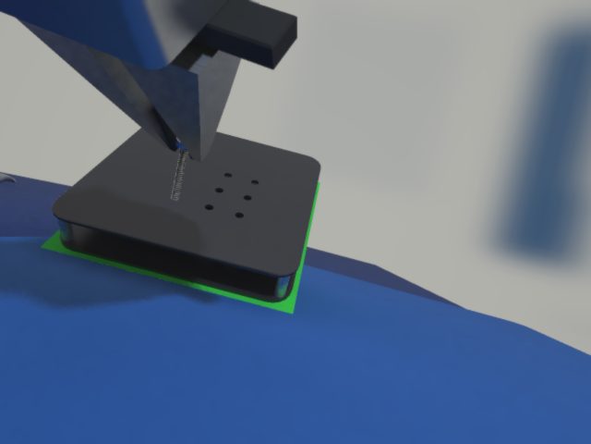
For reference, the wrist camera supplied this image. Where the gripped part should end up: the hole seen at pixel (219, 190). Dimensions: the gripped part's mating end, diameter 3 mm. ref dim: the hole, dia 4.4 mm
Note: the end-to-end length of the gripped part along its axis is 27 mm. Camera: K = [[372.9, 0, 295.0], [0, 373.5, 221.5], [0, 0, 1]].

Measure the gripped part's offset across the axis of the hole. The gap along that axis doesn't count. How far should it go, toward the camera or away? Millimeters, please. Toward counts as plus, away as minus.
-33.4 mm
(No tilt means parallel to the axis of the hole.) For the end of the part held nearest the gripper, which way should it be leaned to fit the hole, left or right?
left
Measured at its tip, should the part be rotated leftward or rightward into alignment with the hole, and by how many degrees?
Rightward, 9°
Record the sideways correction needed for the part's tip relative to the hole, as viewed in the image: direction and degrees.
Right, 9°
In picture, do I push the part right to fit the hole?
Yes
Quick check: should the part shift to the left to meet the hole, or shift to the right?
It should shift to the right.
